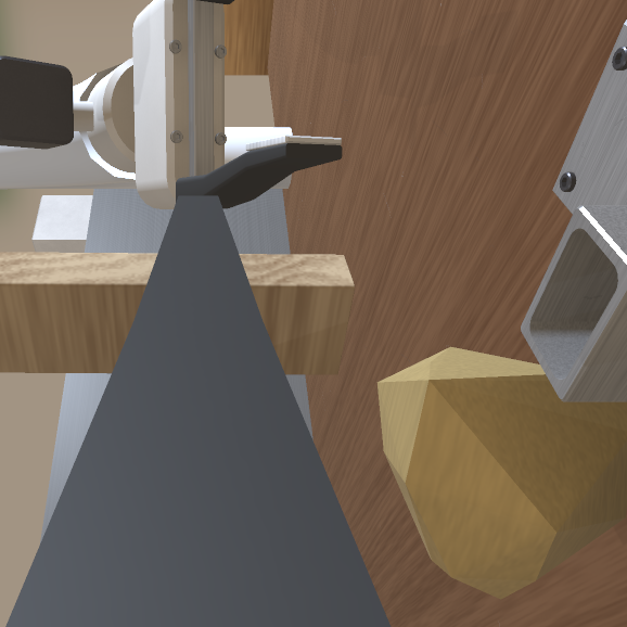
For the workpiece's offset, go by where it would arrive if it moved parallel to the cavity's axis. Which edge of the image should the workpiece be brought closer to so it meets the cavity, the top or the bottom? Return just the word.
top

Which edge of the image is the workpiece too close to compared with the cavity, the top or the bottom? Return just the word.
bottom

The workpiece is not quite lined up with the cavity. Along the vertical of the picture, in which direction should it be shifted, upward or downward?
Upward

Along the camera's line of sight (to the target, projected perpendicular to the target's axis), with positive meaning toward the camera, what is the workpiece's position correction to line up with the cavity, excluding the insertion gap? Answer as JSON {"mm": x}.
{"mm": 2.2}

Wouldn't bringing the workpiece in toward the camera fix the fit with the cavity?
Yes
